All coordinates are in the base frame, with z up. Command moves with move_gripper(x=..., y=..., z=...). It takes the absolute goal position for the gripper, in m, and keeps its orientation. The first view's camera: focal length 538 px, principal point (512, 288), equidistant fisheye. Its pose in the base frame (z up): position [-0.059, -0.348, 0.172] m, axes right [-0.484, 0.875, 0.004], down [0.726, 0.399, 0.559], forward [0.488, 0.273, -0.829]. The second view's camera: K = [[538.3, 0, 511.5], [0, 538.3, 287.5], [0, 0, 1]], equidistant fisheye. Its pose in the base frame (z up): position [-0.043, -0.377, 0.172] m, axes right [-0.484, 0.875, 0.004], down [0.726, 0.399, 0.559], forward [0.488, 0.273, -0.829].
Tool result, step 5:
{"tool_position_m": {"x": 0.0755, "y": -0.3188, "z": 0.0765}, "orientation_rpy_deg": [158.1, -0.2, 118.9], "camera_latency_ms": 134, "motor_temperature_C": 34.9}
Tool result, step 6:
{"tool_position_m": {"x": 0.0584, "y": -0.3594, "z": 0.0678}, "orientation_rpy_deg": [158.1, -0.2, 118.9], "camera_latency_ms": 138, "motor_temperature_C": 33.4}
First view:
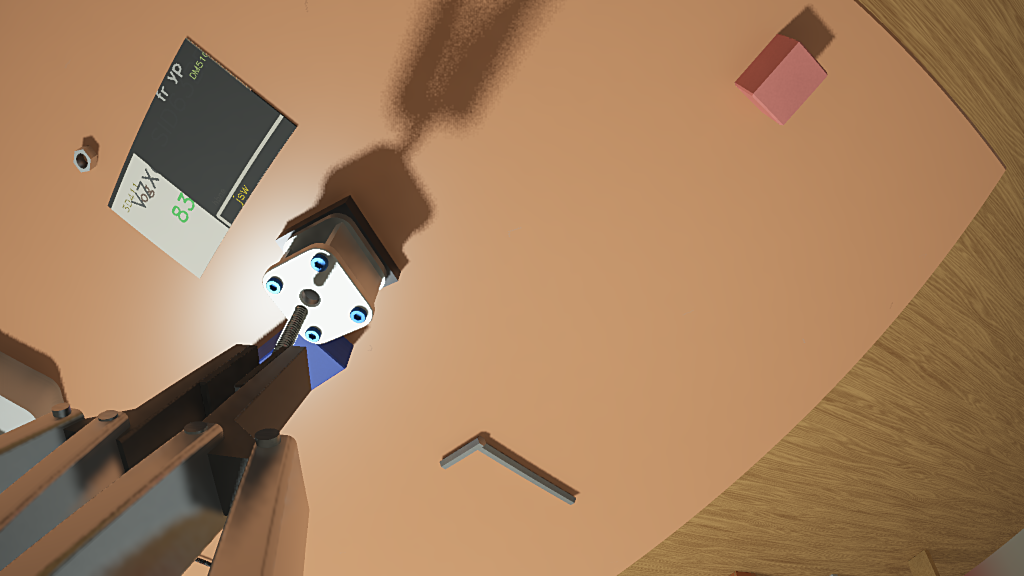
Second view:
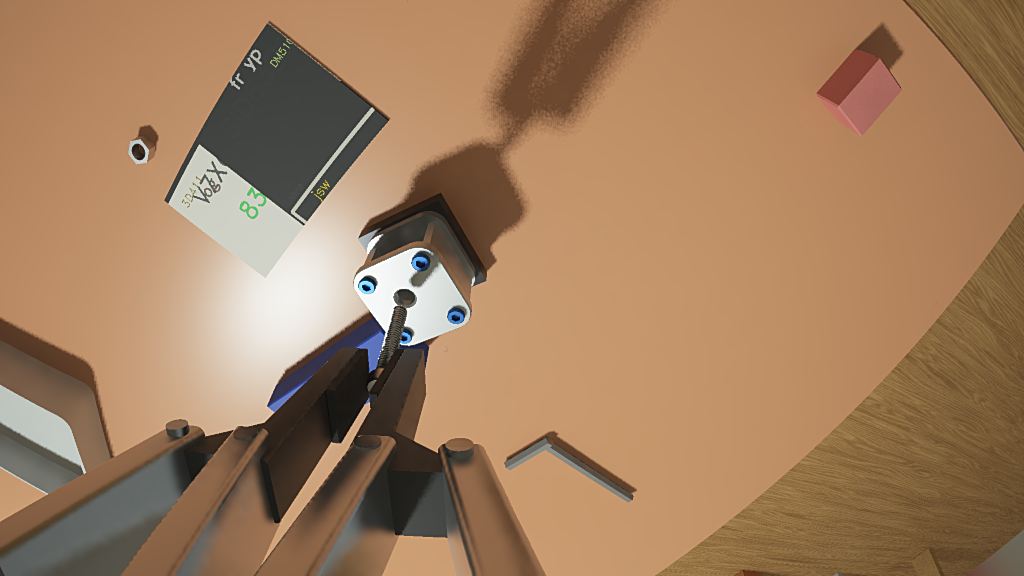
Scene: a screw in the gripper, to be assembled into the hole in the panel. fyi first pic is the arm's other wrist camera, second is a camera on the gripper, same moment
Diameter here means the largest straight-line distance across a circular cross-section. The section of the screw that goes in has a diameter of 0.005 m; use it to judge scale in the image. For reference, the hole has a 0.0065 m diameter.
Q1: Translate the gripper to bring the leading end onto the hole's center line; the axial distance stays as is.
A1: move_gripper(x=0.0588, y=-0.3588, z=0.0678)
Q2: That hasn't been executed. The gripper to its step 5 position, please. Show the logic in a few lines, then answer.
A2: Now at {"x": 0.0584, "y": -0.3594, "z": 0.0678}
Move by {"x": 0.0171, "y": 0.0406, "z": 0.0087}
x: 0.0584 + 0.0171 = 0.0755
y: -0.3594 + 0.0406 = -0.3188
z: 0.0678 + 0.0087 = 0.0765
Final answer: move_gripper(x=0.0755, y=-0.3188, z=0.0765)
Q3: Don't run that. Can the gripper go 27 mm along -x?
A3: move_gripper(x=0.0314, y=-0.3594, z=0.0678)
